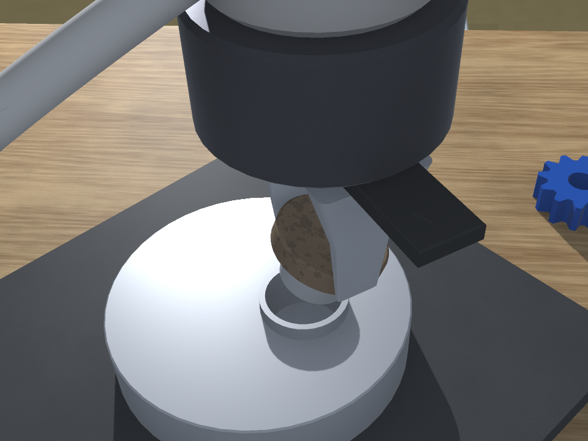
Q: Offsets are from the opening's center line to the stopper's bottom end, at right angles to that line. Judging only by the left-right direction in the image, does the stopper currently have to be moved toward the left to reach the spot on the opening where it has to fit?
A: Yes
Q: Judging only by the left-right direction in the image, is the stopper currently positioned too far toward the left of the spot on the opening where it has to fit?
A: No
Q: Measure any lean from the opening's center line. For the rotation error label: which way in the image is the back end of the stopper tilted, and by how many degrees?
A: Right, 20°
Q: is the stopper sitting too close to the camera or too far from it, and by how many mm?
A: too close to the camera, 6.7 mm
